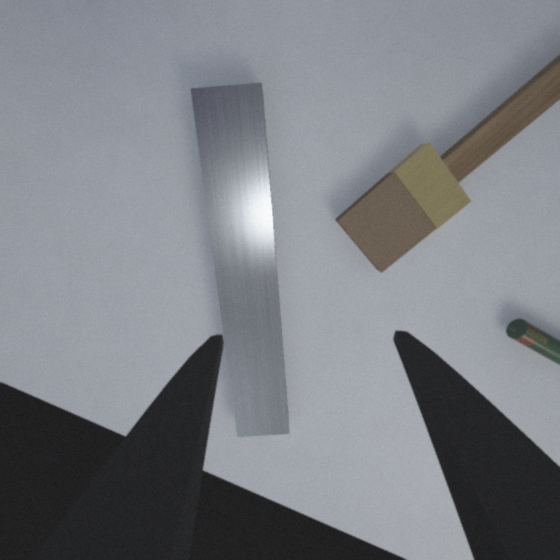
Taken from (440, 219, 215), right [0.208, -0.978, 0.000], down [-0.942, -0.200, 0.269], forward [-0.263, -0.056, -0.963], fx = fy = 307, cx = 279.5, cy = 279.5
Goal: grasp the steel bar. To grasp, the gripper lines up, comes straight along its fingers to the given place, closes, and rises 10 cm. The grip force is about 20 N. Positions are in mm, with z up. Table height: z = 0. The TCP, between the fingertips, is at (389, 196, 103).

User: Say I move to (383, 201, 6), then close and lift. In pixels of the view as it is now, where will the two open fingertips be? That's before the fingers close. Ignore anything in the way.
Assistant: (240, 282) and (336, 280)

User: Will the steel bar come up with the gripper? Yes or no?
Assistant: No
